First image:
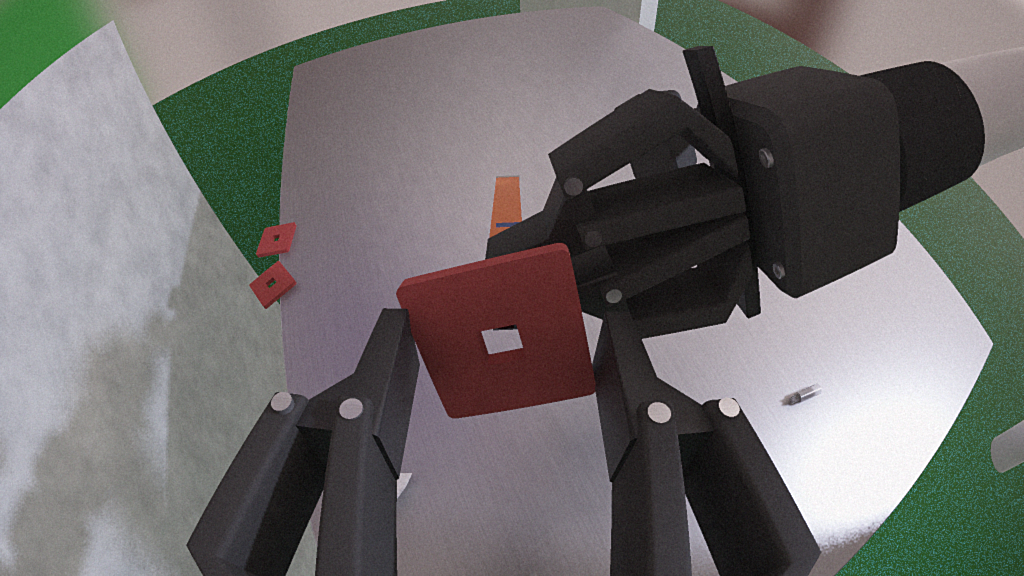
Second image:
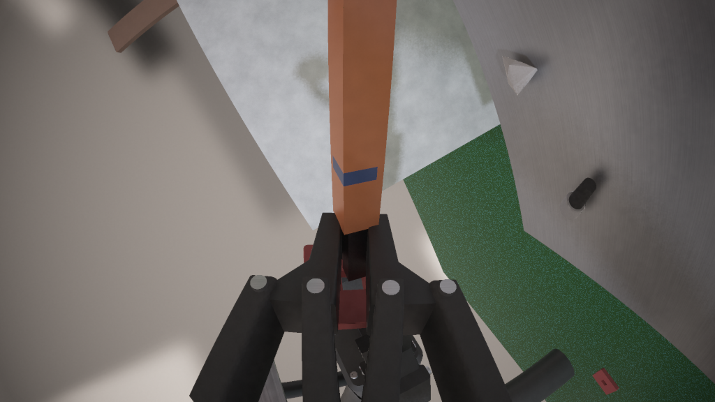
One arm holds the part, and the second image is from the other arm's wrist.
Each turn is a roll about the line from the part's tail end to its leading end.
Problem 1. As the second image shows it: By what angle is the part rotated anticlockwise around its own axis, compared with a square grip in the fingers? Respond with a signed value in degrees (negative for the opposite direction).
-15.5
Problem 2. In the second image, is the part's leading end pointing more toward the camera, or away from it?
toward
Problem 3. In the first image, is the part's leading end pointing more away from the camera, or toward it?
away
